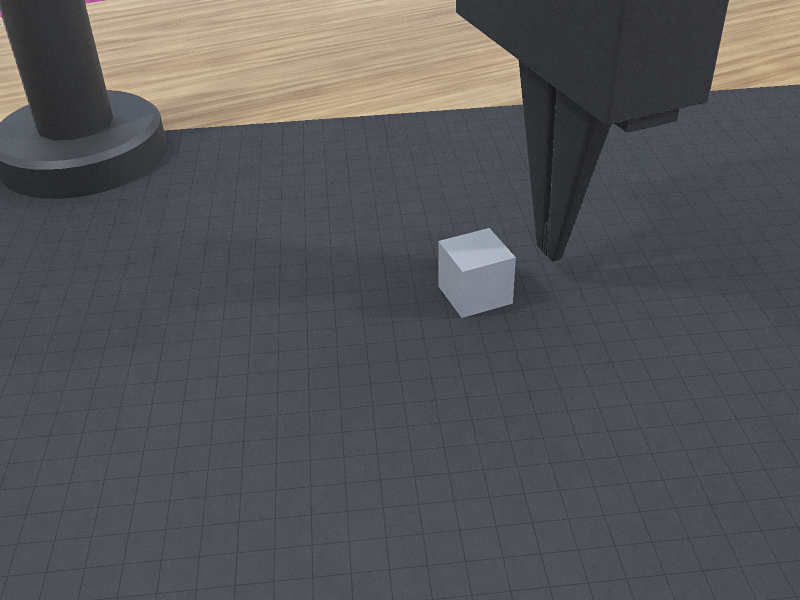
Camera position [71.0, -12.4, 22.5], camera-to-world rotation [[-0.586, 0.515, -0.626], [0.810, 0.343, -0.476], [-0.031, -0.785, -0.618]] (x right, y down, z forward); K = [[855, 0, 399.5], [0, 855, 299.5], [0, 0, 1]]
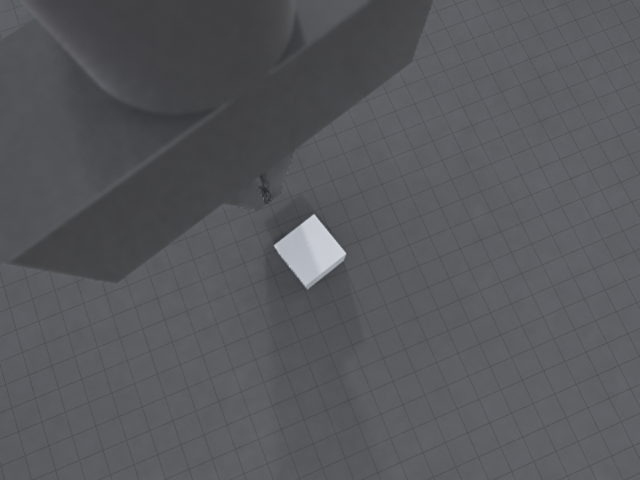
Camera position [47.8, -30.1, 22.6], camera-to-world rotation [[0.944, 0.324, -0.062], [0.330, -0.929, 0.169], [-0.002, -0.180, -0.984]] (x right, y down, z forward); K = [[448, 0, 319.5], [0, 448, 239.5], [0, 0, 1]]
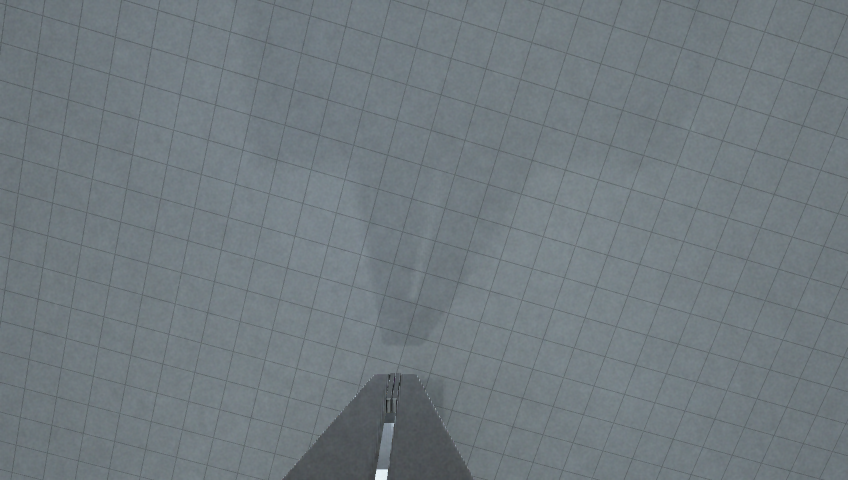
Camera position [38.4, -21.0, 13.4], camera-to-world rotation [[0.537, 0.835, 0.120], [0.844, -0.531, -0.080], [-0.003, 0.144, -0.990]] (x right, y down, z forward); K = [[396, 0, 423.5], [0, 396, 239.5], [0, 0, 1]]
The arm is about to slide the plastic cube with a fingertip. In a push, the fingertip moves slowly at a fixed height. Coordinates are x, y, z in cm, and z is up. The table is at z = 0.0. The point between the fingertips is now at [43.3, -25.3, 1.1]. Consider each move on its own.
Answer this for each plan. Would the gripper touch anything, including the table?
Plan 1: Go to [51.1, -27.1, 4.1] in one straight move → Yes
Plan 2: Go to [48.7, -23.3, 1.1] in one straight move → No
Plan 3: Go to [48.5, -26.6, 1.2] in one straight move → Yes
